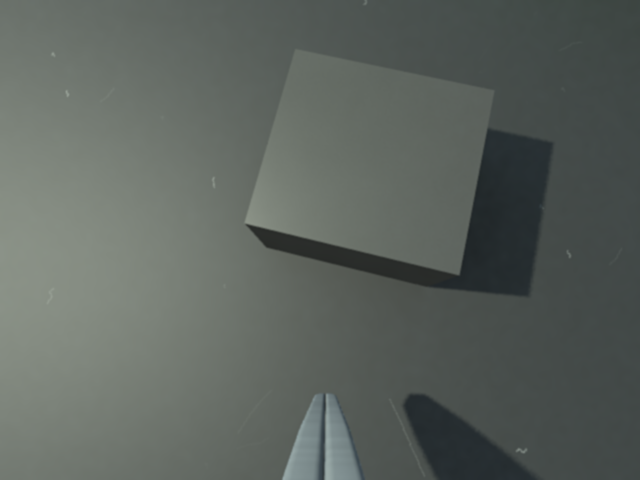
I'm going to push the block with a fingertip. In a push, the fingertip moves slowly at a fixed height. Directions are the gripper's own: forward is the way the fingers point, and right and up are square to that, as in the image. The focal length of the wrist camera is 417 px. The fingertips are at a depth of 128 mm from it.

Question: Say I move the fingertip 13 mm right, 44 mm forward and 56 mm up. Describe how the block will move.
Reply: It slides along with almost no turn.

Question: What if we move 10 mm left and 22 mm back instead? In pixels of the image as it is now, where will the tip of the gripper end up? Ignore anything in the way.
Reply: (285, 464)

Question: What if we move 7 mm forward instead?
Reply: (325, 381)
